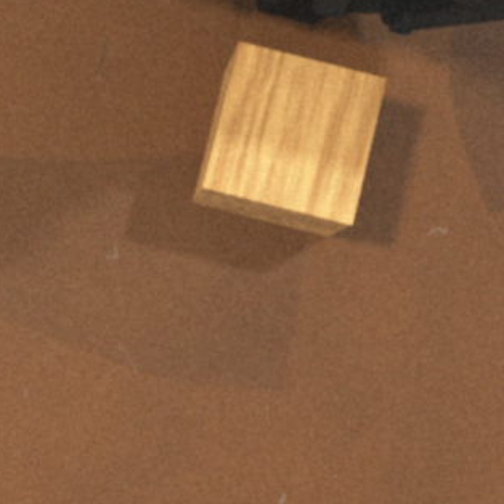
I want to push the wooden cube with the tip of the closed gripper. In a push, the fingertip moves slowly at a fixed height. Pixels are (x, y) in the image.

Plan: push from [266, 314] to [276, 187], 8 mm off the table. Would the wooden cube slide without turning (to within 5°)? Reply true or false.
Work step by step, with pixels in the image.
In the image, it goes mostly up.
The center of mass is at [285, 143]. Projected to the push's height, it's at [281, 147].
The push's line passes through the center of mass.
Pushing up, through the center of mass, slides it with almost no turn.
Answer: true
